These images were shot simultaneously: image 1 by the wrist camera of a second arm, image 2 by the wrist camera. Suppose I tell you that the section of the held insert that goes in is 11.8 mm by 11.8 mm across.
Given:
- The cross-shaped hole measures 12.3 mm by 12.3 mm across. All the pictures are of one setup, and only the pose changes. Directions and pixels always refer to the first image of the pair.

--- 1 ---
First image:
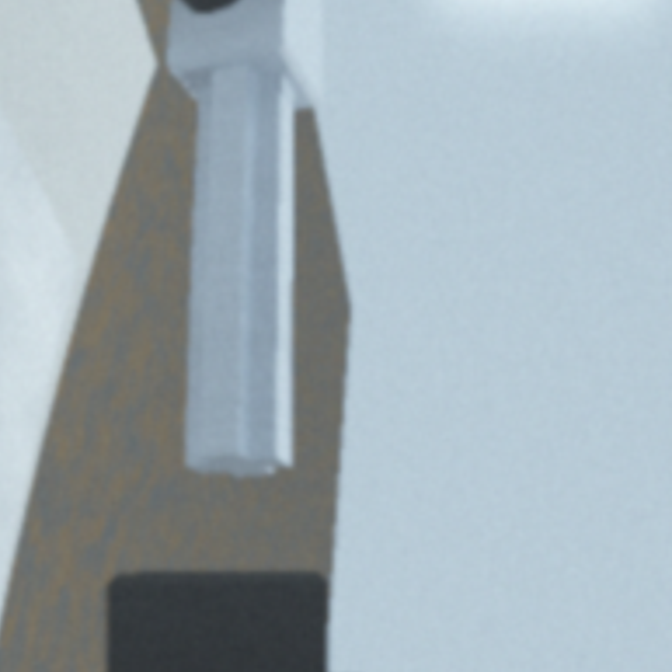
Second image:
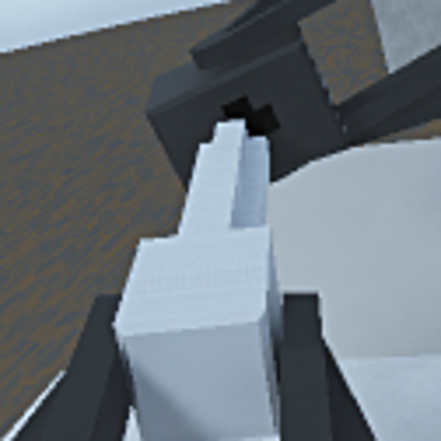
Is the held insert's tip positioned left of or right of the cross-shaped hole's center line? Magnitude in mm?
0.8 mm right
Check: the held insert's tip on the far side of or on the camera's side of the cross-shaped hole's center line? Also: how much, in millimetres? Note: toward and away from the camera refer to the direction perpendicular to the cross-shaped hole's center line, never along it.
2.2 mm to the far side
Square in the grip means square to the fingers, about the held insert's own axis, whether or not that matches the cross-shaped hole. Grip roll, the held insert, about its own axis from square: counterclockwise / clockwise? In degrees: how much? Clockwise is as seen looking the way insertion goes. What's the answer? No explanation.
6° counterclockwise
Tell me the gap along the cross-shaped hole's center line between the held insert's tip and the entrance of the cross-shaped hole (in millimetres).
14.0

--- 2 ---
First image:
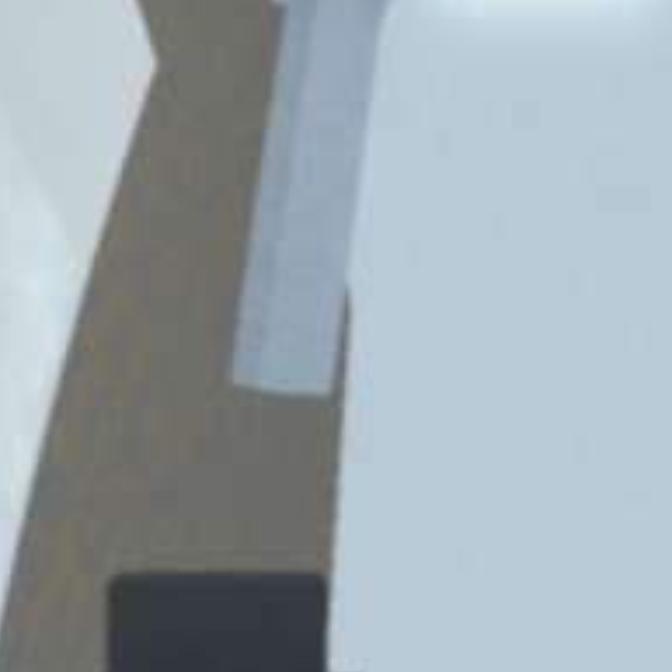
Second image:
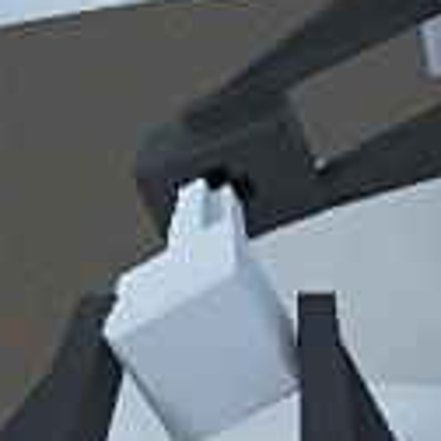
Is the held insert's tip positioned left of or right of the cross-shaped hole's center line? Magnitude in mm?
5.7 mm right
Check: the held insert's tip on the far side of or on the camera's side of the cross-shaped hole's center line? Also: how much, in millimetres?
0.8 mm to the camera's side
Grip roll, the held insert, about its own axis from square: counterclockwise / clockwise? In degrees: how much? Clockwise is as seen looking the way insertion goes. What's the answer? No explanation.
28° counterclockwise
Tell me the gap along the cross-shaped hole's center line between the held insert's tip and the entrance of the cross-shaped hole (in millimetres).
23.1

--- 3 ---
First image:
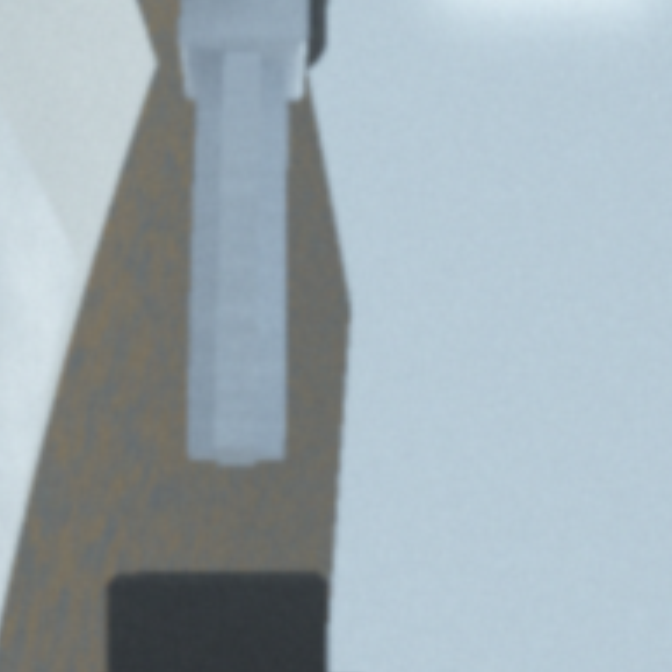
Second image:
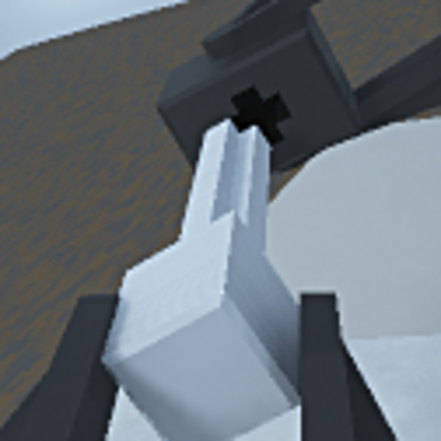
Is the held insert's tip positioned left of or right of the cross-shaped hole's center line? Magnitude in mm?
0.6 mm right
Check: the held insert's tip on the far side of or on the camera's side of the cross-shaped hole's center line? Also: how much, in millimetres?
3.8 mm to the far side
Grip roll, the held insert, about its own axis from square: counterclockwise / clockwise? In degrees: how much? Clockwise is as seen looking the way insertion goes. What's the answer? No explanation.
30° counterclockwise
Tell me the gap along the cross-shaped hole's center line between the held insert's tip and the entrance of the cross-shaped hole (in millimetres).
15.4

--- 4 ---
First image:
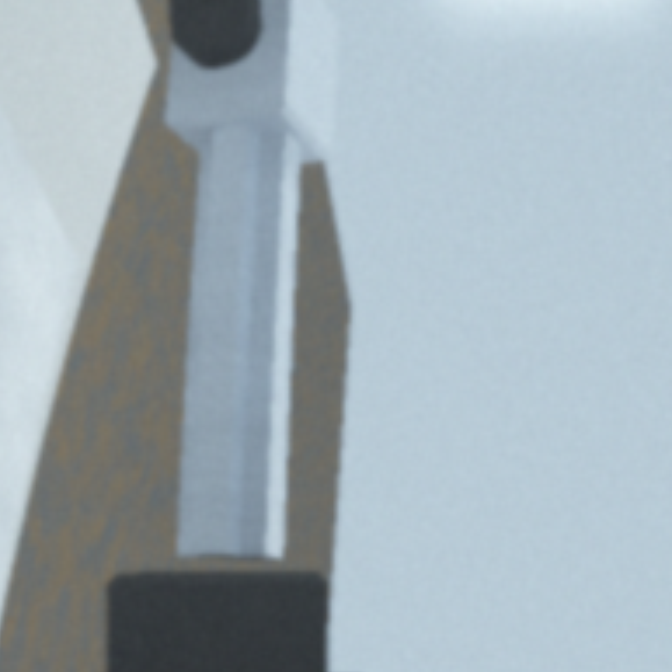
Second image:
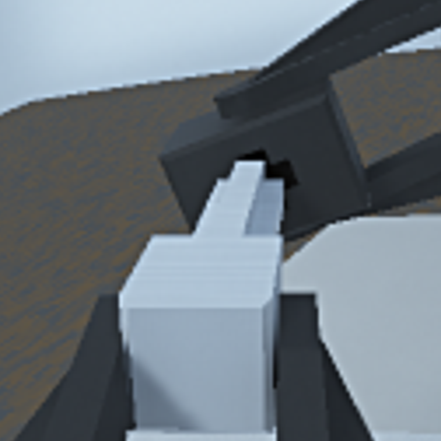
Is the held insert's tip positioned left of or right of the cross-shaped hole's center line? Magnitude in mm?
0.2 mm left
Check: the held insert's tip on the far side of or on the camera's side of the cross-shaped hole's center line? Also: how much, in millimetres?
2.3 mm to the far side
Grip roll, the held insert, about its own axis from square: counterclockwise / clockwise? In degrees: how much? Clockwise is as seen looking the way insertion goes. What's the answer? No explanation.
0°
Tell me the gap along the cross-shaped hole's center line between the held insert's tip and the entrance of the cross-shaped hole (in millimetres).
2.8

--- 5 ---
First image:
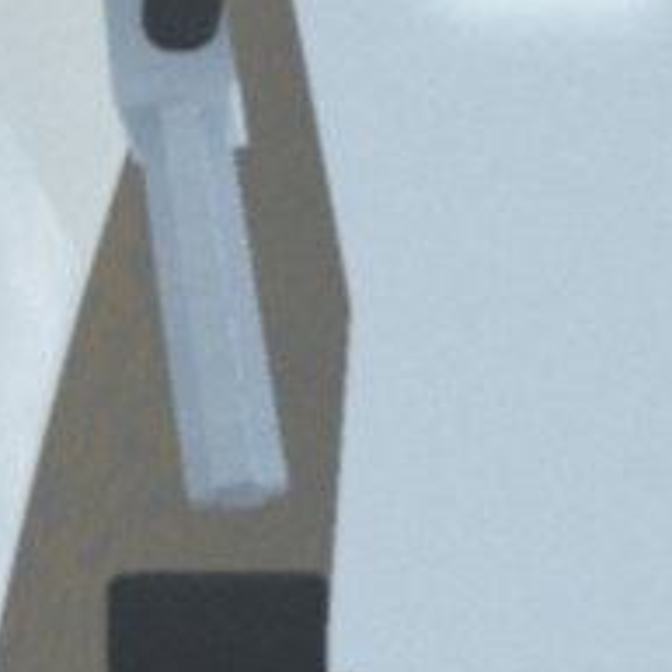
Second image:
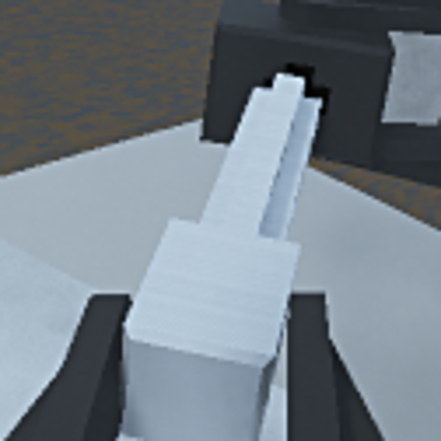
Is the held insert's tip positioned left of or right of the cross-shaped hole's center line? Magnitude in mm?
0.9 mm right
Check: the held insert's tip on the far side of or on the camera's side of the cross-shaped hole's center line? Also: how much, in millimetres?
1.8 mm to the far side
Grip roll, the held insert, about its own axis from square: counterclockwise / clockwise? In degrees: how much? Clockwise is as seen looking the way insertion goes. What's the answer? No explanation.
10° clockwise
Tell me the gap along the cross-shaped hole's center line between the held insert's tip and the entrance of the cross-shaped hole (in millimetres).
10.1

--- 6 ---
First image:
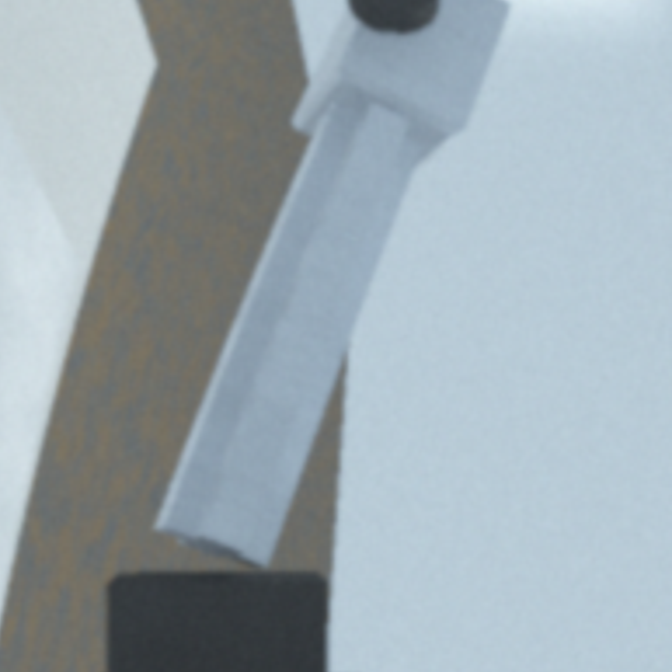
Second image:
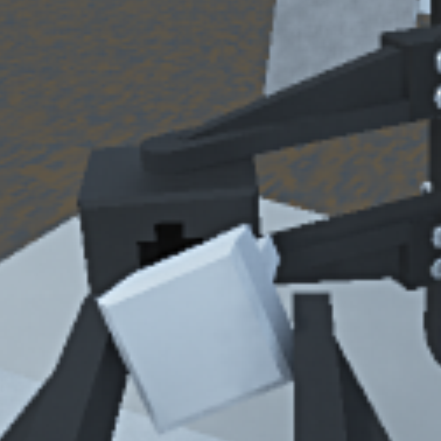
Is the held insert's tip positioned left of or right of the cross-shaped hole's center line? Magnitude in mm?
2.3 mm left
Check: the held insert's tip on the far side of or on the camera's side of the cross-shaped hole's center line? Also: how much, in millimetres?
13.4 mm to the camera's side
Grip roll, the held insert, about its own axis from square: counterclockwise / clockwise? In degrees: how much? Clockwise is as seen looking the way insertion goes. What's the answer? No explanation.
22° counterclockwise
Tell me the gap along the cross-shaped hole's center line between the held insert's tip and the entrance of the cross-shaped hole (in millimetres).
2.6
